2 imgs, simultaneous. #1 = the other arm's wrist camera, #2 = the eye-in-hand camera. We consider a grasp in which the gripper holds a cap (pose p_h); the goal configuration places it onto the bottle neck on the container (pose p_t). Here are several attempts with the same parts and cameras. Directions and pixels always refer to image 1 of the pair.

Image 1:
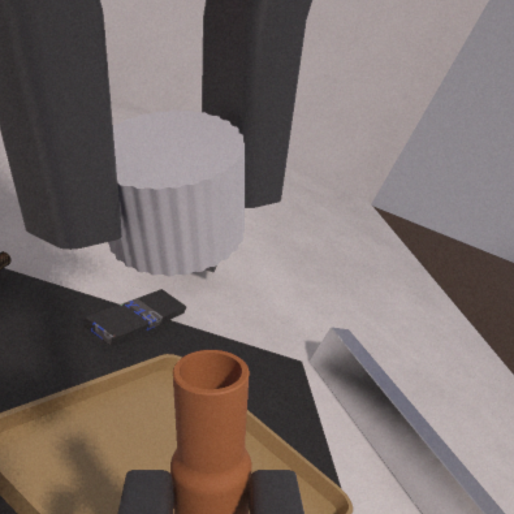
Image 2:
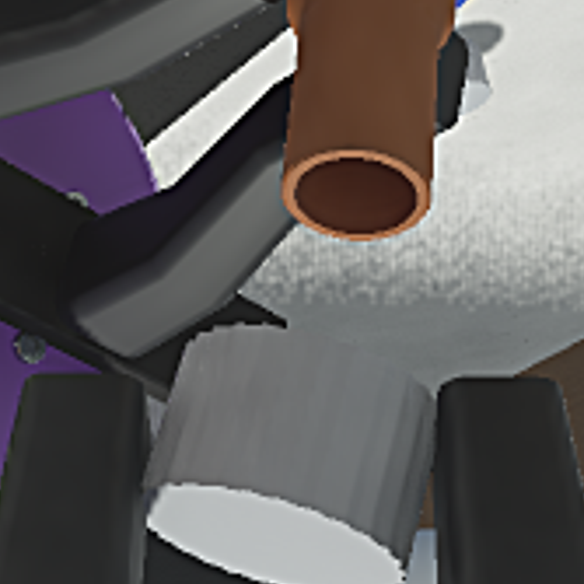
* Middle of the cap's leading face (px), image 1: (176, 232)

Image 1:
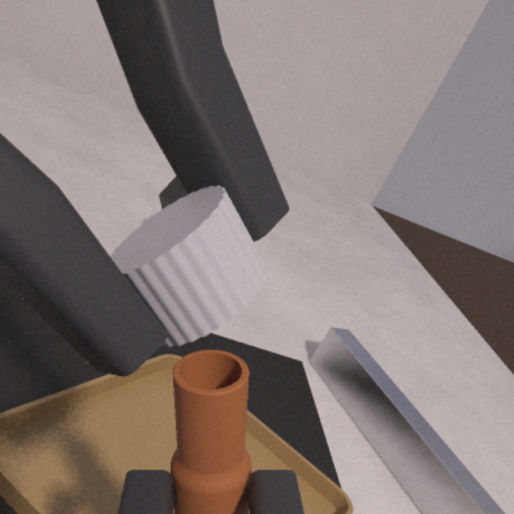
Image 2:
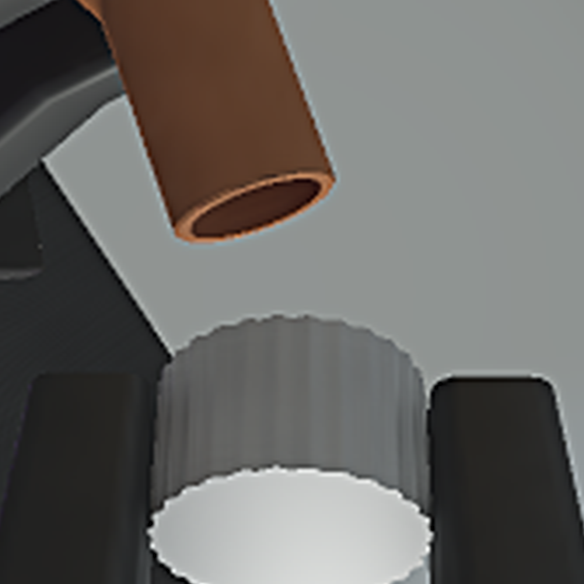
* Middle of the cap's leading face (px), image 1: (207, 301)
